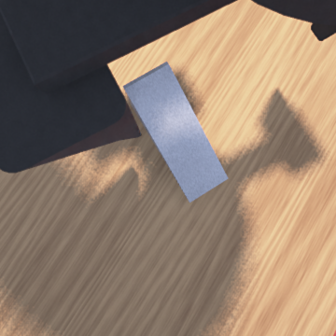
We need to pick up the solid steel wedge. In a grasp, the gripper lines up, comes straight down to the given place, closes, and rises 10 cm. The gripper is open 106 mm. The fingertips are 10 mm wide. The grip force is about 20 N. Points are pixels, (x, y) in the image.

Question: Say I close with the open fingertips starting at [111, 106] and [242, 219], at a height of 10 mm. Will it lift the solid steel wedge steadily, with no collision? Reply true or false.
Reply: false
